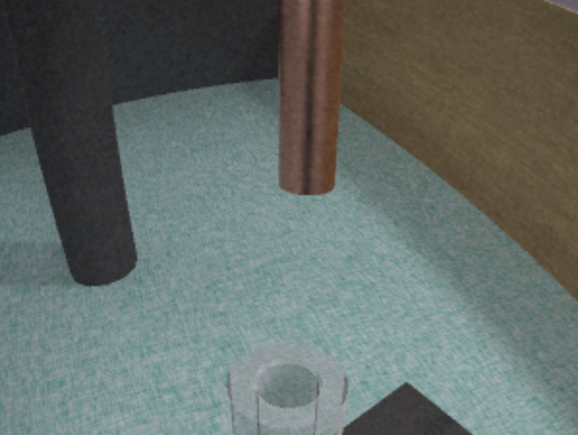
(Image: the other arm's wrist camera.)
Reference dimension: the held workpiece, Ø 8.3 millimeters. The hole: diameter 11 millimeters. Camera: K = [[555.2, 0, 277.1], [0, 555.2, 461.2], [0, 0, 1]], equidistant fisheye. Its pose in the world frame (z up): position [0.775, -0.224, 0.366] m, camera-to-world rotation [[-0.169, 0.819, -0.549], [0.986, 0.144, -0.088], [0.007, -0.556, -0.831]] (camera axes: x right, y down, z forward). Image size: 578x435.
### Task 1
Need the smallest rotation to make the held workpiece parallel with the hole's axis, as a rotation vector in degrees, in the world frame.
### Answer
[0, 0, 0]
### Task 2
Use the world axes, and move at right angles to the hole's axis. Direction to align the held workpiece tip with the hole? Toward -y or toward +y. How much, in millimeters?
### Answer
1.1 mm -y
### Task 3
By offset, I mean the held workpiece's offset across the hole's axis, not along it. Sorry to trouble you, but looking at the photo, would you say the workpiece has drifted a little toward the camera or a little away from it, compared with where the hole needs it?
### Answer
away
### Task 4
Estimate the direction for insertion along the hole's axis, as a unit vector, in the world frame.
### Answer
[0.06, 0.02, -1.00]
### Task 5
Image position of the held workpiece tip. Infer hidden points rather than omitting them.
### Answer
(306, 184)
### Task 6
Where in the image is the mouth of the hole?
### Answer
(287, 382)
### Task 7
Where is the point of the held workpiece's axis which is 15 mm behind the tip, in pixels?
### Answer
(309, 88)
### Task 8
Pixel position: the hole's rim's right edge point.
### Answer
(319, 383)
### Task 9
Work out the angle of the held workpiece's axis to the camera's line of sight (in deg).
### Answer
66
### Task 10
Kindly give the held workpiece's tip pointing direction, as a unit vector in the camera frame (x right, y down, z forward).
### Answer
[0.00, 0.61, 0.79]
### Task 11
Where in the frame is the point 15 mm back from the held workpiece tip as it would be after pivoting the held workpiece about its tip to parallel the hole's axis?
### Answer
(309, 88)
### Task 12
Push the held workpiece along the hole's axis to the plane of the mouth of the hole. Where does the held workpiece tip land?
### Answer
(301, 349)
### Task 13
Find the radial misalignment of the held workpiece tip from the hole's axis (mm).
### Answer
9.1
